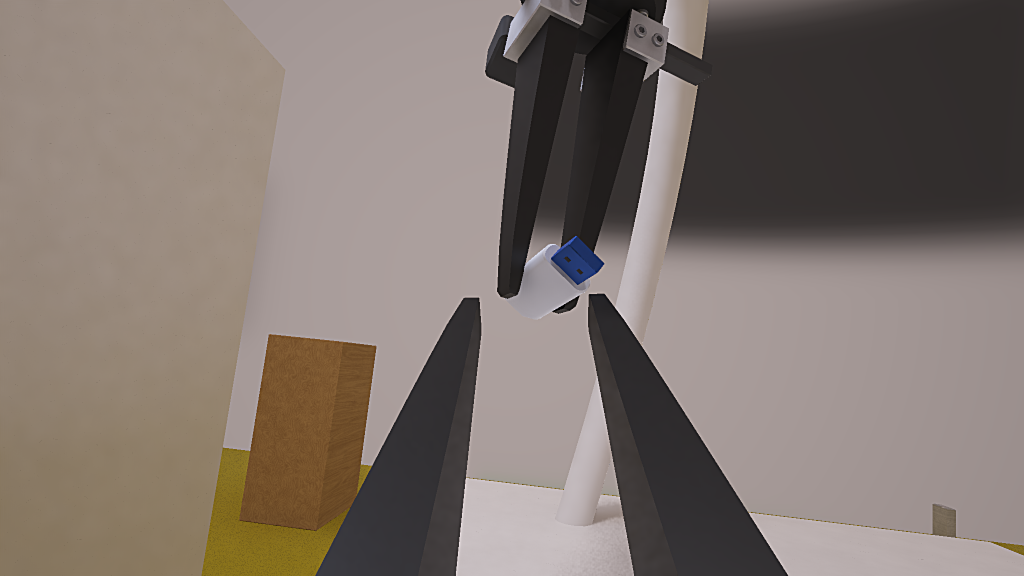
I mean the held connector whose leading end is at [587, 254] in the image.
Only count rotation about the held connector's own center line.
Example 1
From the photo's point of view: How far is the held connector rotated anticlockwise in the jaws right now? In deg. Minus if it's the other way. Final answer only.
-30
